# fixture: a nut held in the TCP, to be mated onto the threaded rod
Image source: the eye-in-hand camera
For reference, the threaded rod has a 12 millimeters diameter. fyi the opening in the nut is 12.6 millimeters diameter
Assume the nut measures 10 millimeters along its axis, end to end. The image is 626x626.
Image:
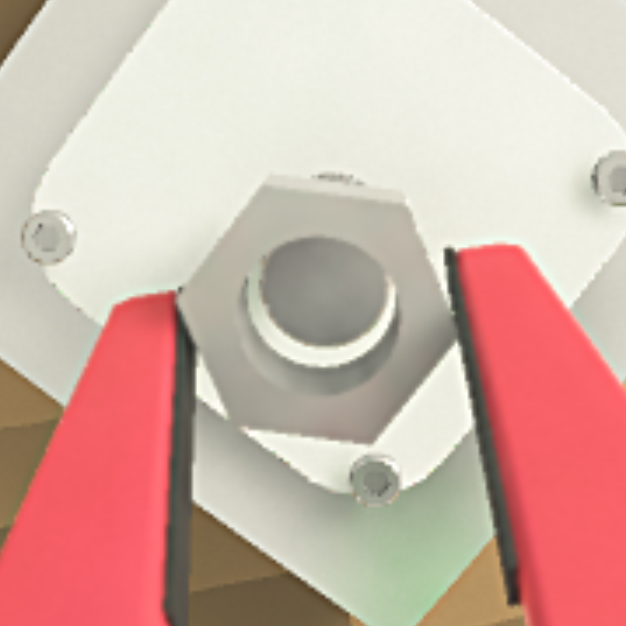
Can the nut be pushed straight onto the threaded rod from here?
Yes. It's lined up and straight, so push it straight on.
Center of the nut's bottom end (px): (321, 293)
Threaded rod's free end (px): (325, 285)
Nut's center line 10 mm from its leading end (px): (318, 317)
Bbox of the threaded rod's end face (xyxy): [259, 219, 391, 349]
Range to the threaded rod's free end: 11.5 cm
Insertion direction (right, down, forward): [0.03, -0.24, 0.97]
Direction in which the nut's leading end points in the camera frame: [0.03, -0.24, 0.97]
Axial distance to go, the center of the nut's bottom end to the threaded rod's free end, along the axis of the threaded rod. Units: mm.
Unclear from nearly end-on: about 0 to 12 mm. A look from the side would help.
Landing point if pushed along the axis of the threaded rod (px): (322, 286)
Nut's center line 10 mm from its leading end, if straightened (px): (318, 317)
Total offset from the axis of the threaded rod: 0 mm
